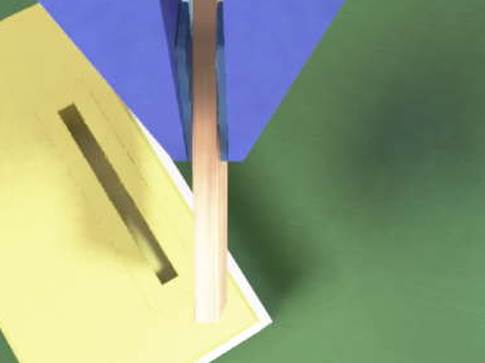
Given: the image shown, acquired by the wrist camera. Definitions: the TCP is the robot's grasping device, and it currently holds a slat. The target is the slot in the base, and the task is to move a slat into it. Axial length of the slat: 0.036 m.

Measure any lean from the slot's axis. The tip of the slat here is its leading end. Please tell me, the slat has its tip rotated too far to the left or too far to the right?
Too far to the right.

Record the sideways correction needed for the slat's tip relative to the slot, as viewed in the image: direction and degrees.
Left, 8°

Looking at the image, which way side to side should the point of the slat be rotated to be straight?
Left

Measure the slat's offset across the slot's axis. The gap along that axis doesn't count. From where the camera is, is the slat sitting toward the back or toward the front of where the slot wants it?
front

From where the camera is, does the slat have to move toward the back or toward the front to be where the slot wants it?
back

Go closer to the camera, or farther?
Farther.

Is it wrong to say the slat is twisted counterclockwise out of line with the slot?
Yes

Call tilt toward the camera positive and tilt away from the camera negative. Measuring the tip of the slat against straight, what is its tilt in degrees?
-11°

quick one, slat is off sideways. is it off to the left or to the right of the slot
to the right

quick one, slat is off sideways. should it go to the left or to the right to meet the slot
to the left
